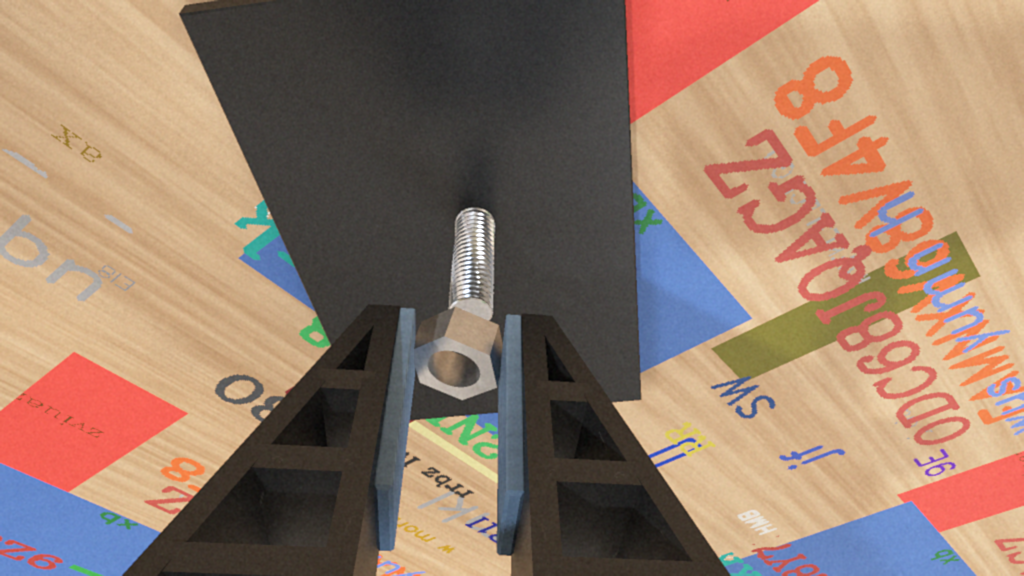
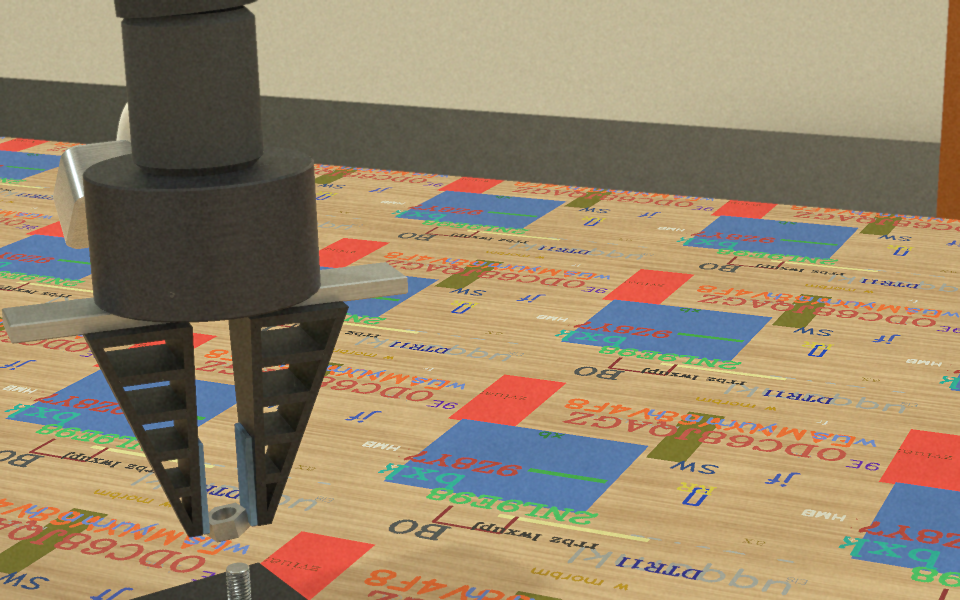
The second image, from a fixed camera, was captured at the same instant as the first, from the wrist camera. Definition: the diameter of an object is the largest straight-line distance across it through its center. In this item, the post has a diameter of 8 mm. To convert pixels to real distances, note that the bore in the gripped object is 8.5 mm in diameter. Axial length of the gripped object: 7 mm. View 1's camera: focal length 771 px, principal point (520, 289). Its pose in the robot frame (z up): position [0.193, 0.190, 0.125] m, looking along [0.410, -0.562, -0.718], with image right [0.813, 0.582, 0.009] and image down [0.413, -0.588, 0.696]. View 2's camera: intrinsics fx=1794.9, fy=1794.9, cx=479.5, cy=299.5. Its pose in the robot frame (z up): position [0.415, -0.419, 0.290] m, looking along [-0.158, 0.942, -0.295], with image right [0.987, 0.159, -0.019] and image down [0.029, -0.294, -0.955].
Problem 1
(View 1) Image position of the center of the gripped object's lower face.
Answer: (464, 338)

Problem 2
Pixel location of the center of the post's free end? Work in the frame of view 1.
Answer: (470, 313)

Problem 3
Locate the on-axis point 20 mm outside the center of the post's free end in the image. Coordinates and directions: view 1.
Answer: (465, 404)

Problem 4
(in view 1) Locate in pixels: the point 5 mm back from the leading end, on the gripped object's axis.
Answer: (456, 360)

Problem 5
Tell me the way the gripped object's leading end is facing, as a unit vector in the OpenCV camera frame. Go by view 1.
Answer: [0.19, -0.67, 0.72]

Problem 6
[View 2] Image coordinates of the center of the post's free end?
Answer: (237, 567)

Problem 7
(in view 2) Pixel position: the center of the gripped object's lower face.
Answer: (229, 531)

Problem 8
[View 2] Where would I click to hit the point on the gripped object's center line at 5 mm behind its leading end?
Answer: (225, 518)

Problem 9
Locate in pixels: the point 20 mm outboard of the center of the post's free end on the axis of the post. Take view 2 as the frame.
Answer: (233, 512)

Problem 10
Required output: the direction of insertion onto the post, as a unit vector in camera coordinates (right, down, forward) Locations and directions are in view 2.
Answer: [0.02, 0.96, 0.30]

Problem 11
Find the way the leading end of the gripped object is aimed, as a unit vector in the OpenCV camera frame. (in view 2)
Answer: [0.20, 0.91, 0.36]

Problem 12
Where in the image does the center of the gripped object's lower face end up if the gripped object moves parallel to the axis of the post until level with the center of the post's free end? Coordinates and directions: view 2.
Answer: (231, 561)

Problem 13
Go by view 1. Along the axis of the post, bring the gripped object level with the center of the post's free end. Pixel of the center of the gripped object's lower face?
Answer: (467, 291)

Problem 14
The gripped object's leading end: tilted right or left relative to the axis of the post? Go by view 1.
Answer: right

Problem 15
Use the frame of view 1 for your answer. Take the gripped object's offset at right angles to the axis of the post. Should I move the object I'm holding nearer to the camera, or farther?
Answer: I should move it farther.

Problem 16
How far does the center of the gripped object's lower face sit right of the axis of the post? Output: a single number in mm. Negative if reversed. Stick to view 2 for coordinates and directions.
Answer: -2.0

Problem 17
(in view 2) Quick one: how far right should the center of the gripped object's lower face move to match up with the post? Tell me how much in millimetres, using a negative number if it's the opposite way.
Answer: +2.0

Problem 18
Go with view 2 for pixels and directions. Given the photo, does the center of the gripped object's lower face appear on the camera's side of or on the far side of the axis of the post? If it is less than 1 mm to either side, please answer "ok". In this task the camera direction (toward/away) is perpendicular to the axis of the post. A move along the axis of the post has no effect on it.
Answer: far side

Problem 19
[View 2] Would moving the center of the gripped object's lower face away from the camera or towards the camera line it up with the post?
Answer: towards
